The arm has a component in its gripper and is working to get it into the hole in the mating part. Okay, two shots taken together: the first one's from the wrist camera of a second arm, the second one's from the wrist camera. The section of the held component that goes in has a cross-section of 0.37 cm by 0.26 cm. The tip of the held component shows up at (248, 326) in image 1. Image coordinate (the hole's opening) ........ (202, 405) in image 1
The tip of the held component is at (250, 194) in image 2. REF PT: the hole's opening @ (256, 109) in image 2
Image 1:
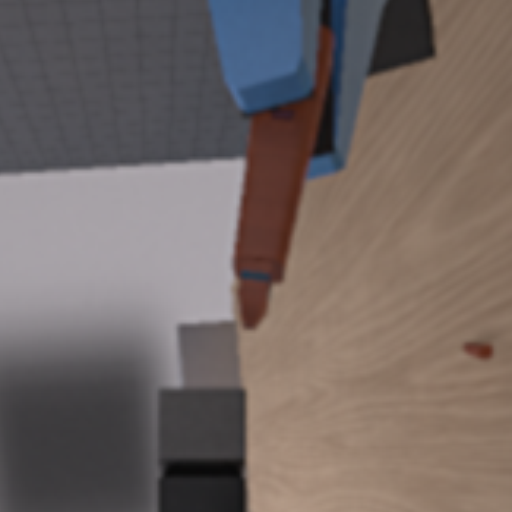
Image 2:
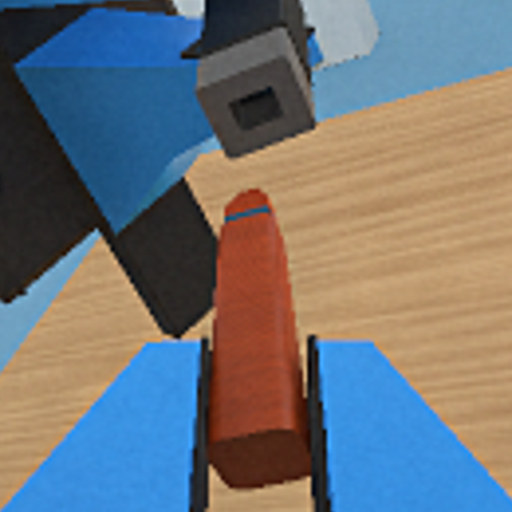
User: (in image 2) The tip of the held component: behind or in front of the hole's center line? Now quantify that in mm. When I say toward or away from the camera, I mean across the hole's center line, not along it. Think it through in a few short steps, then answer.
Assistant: Image 2: leading end at (250, 194), hole at (256, 109)
Image 1: leading end at (248, 326), hole at (202, 405)
Let g be the gap along the axis, d the offset away from image 2's camera, and s the offset to the right in image 2
s ≈ -0.5 mm
In image 2 it looks 7.1 mm out along the axis: 0.45 g + 0.89 d + 0.01 s = 7.1
In image 1 it looks 6.9 mm out along the axis: 0.94 g + 0.14 d - 0.32 s = 6.9
Solving: g = 6.5 mm, d = 4.7 mm
=> 4.7 mm behind
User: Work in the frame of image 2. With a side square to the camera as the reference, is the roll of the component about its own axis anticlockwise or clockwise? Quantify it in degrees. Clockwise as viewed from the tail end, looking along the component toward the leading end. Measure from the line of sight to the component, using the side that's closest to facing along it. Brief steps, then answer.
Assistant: Across its leading end, its midline runs from (242, 196) to (259, 191)
Square to the camera, that would run from (241, 194) to (259, 193)
So it's rolled about 17° anticlockwise
=> 17 degrees anticlockwise
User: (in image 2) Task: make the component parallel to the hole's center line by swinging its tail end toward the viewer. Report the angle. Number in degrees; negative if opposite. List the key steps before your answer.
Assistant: Leading end at (250, 194)
20 mm back along its center line: (258, 380)
If it were straight, that would be at (250, 345)
The difference has a component of 38.2 px away from the viewer
At about 10.79 px/mm, that's 38.2 / 10.79 = 3.5 mm
Its tail end leans asin(3.5 / 20) = 10° that way, so its leading end points toward the viewer
=> +10
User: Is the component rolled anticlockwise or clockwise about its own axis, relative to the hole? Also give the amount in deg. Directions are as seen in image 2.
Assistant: 5 degrees clockwise
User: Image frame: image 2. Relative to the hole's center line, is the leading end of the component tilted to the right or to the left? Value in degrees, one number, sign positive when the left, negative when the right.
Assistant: +2
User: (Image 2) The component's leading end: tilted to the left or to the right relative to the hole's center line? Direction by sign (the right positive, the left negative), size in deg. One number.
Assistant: -2
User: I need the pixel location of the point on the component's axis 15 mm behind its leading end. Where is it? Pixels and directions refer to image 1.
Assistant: (276, 170)
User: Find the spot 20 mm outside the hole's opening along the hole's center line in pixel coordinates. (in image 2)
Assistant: (257, 236)
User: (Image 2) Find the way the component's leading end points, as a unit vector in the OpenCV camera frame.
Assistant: [-0.04, -0.72, 0.69]
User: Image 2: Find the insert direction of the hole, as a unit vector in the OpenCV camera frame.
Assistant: [-0.02, -0.59, 0.81]
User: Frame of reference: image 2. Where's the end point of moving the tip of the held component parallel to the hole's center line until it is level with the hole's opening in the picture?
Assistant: (250, 156)
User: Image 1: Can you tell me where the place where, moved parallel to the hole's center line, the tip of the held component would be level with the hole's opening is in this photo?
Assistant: (248, 396)
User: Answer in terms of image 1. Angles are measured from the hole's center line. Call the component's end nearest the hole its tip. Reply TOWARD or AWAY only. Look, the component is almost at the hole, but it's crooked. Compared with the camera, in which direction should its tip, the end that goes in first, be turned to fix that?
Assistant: TOWARD
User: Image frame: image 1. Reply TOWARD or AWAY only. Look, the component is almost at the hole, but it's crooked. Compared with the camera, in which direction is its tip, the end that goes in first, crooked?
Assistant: AWAY
